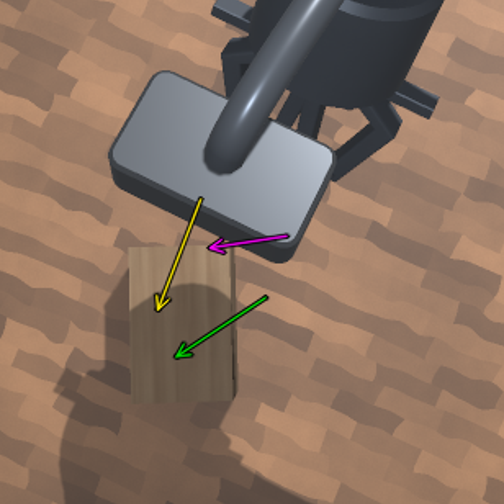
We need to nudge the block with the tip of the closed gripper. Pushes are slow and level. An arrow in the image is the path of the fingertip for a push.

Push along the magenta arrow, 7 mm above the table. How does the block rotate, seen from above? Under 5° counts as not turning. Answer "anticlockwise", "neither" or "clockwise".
anticlockwise
